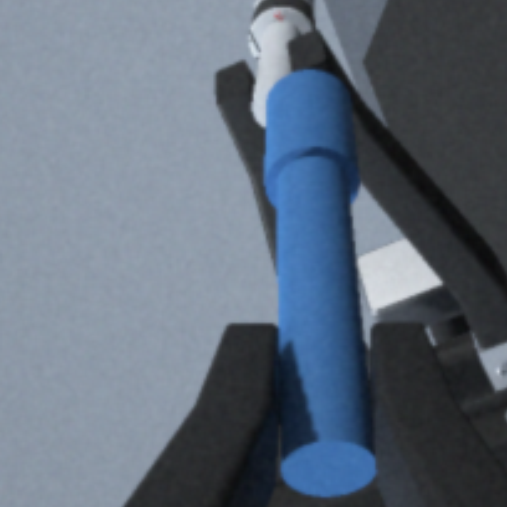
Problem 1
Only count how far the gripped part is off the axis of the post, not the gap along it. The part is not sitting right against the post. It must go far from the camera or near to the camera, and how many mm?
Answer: Far from the camera, by 4.5 mm.
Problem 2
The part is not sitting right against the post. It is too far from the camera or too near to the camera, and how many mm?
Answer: Too near to the camera, by 4.5 mm.
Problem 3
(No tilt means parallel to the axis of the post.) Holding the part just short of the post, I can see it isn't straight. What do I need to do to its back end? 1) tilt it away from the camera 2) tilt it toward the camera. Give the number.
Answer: 2
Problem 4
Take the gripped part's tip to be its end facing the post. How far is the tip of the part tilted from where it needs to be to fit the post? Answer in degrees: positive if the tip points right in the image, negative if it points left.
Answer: -2°
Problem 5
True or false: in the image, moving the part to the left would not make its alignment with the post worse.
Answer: True
